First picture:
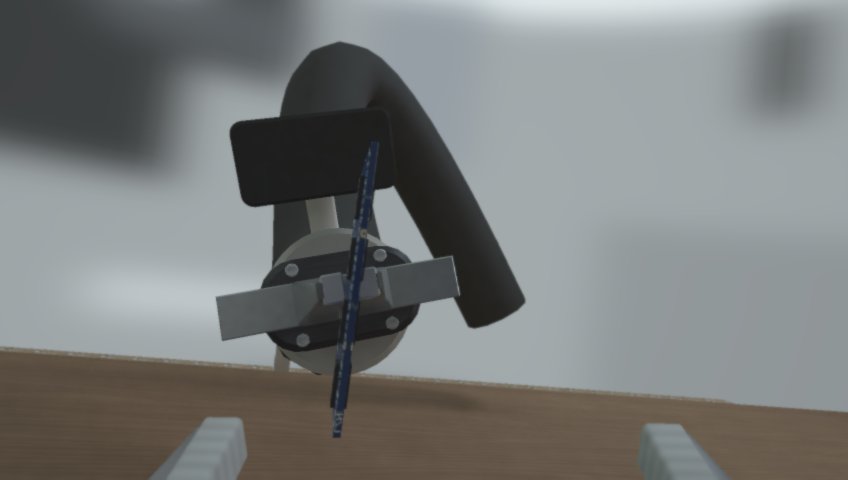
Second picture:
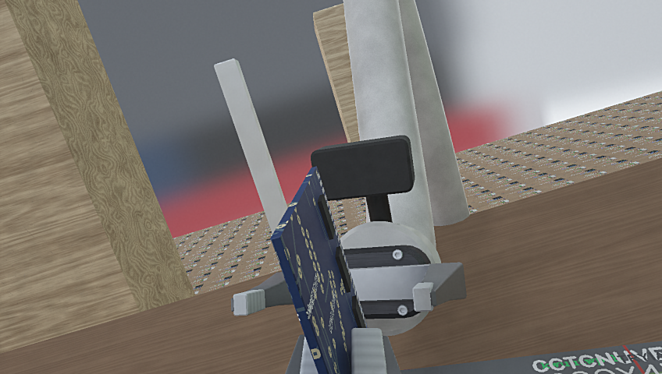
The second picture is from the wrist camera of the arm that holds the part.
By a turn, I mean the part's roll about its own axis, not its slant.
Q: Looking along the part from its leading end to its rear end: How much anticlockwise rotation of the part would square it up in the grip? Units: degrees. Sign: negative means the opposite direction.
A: 17
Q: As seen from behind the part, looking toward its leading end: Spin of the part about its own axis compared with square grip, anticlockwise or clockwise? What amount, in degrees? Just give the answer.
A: 17 deg anticlockwise
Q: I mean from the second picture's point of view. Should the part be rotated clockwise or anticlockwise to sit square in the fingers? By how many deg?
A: 17 deg clockwise
